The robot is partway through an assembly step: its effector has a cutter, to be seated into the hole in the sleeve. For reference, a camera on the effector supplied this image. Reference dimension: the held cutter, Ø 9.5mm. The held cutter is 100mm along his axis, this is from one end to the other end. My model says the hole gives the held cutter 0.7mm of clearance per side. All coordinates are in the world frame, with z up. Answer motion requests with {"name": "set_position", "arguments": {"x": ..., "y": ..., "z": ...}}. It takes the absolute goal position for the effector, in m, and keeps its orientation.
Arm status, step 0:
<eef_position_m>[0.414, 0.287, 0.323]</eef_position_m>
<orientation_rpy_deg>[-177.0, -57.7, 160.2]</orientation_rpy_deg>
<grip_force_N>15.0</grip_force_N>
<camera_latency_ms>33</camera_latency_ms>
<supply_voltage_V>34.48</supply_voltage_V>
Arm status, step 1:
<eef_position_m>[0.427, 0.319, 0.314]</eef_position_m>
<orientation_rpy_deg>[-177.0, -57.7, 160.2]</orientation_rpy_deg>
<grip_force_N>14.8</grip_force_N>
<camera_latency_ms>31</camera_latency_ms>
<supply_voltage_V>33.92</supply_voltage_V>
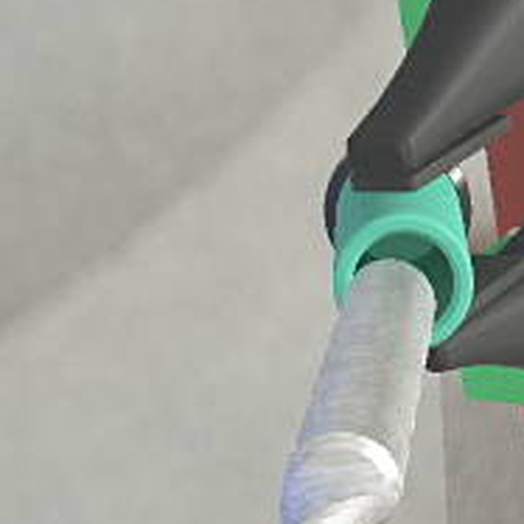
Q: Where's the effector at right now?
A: [0.427, 0.319, 0.314]
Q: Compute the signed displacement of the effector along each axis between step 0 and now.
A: [0.013, 0.032, -0.009]
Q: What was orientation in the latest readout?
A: [-177.0, -57.7, 160.2]
